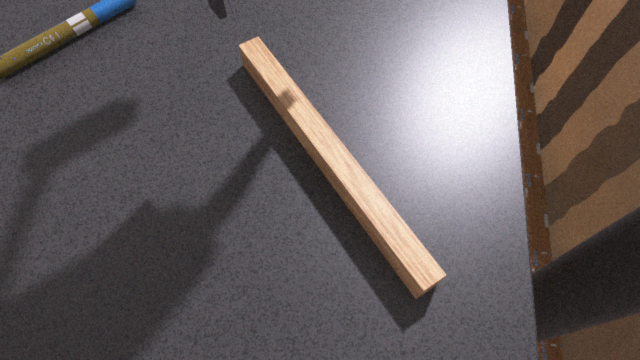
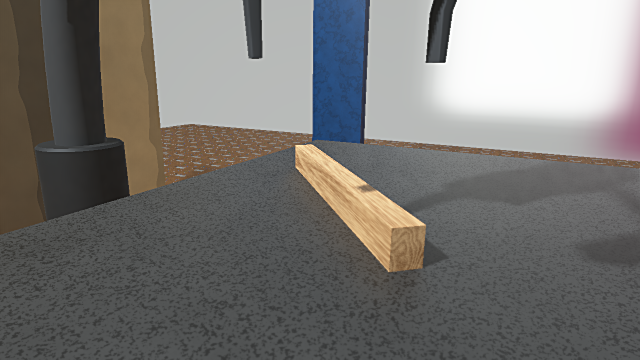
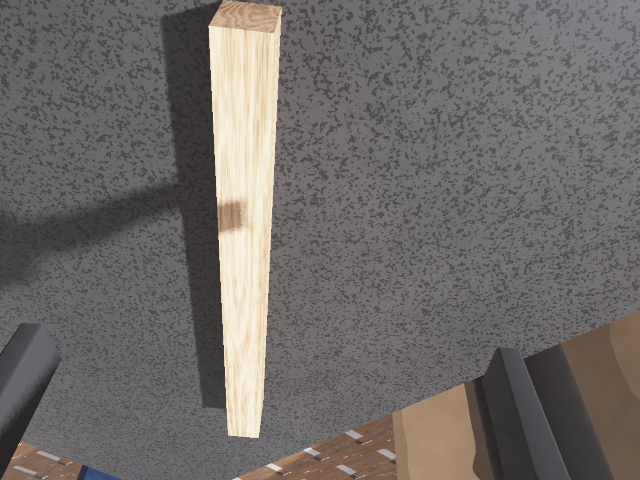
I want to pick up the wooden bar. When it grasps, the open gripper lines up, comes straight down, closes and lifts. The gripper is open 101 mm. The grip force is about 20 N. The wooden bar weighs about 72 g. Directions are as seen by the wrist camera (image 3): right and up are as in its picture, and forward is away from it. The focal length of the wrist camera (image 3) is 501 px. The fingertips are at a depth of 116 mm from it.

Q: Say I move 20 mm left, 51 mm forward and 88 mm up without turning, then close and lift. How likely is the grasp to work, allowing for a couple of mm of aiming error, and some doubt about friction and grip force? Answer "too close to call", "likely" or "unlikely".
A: likely
